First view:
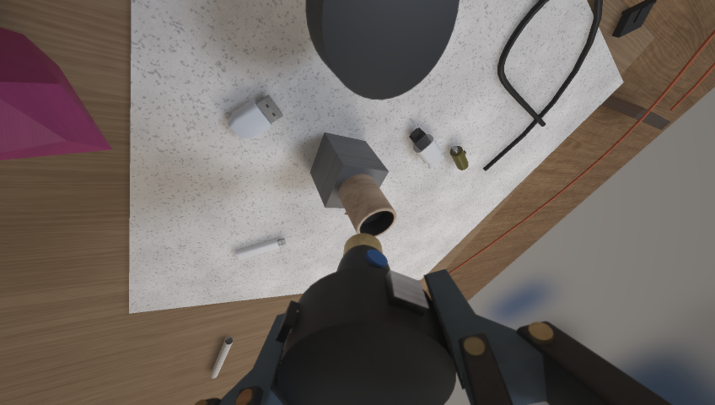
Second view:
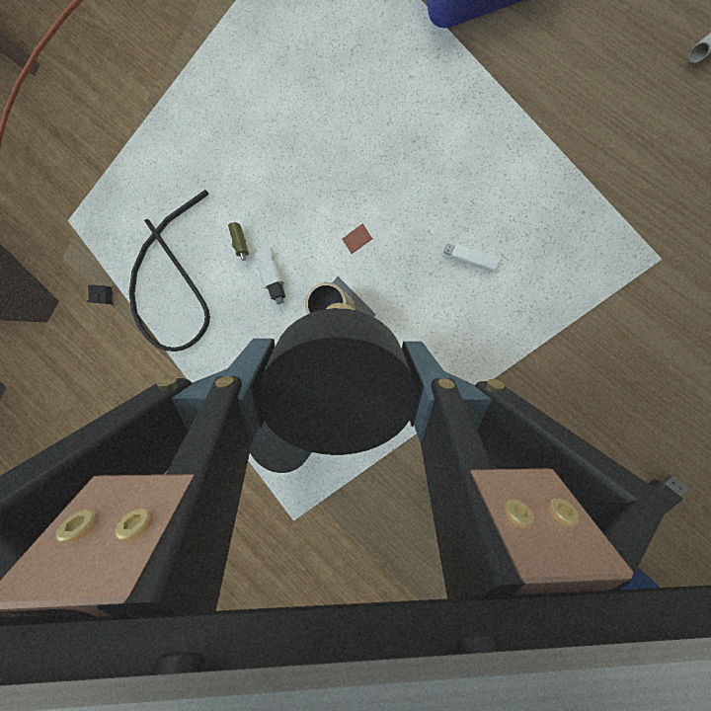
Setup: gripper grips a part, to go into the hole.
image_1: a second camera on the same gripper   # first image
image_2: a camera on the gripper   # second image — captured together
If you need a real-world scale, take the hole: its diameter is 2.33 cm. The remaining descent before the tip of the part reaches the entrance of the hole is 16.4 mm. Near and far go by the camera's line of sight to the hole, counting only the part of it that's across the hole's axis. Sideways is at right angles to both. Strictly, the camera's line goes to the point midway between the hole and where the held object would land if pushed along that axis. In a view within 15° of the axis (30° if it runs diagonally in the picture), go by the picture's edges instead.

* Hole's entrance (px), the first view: (377, 224)
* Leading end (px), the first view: (362, 248)
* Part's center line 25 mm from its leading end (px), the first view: (363, 281)
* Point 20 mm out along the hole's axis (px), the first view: (392, 250)
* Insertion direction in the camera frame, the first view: [-0.38, -0.67, 0.64]
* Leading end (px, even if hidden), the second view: (339, 319)
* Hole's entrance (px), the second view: (325, 303)
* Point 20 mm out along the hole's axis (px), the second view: (314, 298)
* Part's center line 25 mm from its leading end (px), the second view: (339, 341)
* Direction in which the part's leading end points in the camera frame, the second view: [-0.05, -0.54, 0.84]
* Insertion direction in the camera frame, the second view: [0.17, -0.07, 0.98]
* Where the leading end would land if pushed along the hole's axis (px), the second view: (346, 321)
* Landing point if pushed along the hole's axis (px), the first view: (351, 226)
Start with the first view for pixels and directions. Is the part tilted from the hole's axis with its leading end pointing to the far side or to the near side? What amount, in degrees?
29° to the far side
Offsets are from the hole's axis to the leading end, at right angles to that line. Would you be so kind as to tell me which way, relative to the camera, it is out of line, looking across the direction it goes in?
Toward the camera
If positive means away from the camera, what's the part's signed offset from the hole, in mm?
-10.9 mm
